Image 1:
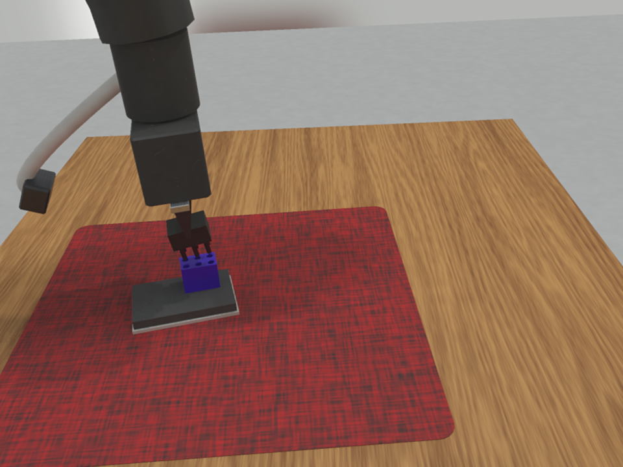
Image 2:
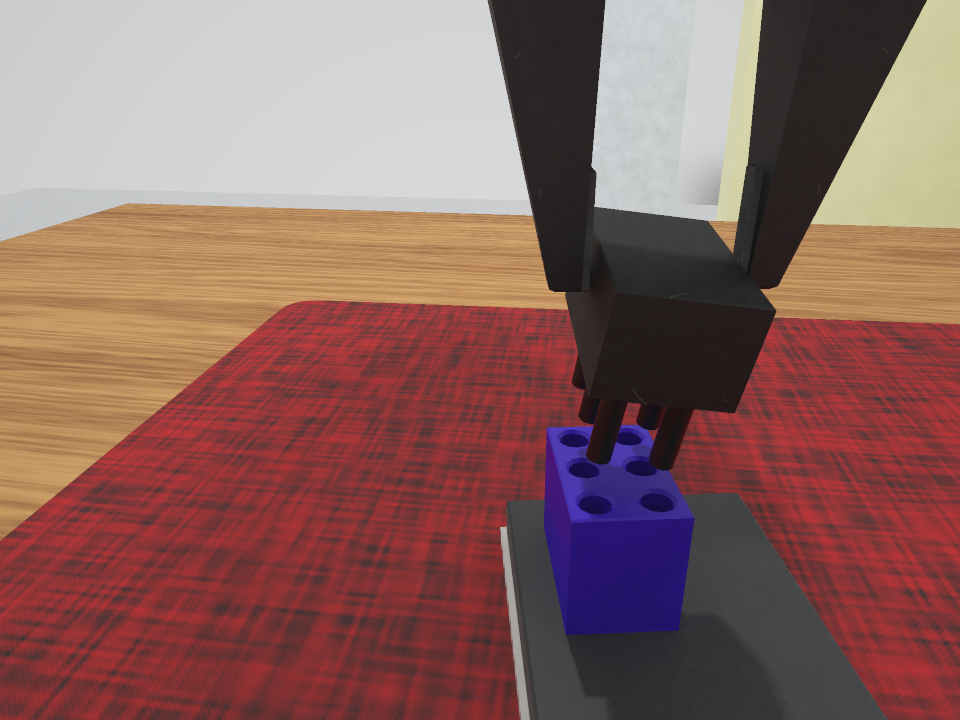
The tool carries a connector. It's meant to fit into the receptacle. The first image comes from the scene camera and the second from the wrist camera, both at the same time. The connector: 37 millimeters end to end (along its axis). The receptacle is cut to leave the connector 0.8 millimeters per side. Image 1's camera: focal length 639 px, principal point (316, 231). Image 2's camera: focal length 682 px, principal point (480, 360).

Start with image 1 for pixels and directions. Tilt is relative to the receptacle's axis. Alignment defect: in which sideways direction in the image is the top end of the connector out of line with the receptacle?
Left
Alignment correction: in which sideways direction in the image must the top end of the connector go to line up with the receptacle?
Right
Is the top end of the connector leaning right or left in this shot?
Left.
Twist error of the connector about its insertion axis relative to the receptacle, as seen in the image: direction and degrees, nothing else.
clockwise 2°
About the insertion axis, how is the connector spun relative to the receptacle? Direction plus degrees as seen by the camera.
CW 2°
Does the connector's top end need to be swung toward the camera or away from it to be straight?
The top end needs to be swung away from the camera.
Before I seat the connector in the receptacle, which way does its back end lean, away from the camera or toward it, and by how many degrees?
Toward the camera, by 8 degrees.
